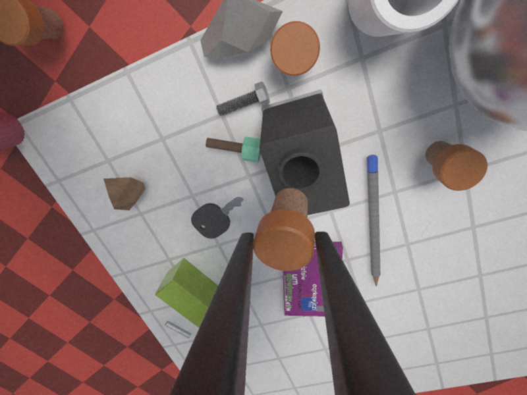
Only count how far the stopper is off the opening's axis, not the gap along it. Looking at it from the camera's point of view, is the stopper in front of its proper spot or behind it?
behind
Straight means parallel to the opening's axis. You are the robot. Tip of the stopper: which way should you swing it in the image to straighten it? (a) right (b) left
b
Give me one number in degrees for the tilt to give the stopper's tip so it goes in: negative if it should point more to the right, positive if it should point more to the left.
+8°
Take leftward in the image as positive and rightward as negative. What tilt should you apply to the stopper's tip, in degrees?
8°
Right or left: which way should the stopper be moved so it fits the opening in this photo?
right
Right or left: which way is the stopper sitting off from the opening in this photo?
left
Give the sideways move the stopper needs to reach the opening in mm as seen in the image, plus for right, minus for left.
+6.4 mm
